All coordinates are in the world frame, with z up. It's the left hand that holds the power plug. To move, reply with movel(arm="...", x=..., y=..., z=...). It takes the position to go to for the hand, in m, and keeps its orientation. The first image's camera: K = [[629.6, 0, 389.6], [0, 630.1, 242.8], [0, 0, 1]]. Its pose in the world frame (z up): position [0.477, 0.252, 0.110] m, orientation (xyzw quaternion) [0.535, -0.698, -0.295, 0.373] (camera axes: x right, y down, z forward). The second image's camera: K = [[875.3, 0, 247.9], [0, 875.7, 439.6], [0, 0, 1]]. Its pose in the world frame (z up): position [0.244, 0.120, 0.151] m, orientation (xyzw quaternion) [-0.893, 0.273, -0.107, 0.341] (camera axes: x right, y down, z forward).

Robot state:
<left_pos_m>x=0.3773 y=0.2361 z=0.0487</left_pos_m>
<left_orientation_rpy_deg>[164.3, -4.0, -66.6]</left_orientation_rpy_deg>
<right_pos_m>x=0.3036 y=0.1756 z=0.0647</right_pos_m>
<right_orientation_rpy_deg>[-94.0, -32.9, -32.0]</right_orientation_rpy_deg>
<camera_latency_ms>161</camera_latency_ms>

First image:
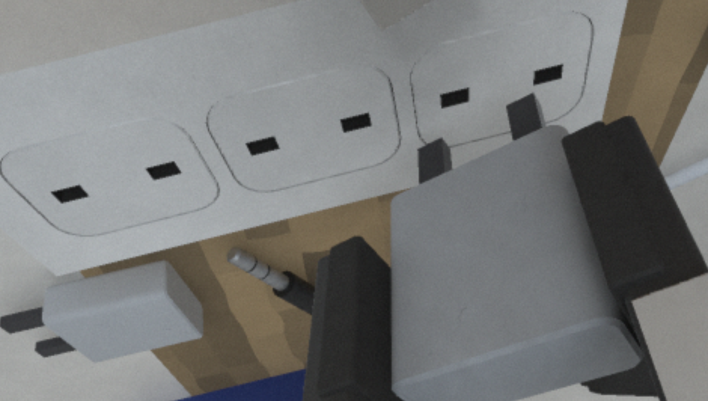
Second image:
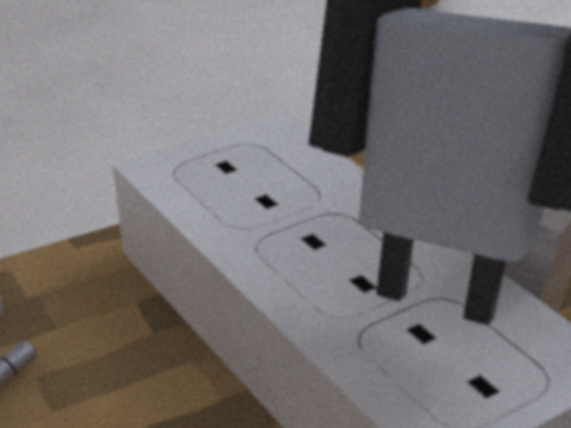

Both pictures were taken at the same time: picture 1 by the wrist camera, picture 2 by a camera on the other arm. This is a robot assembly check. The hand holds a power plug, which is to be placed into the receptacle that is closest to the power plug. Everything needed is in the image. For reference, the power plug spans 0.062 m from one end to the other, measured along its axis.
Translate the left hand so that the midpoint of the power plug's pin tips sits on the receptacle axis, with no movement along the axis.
movel(arm="left", x=0.3773, y=0.2275, z=0.0487)
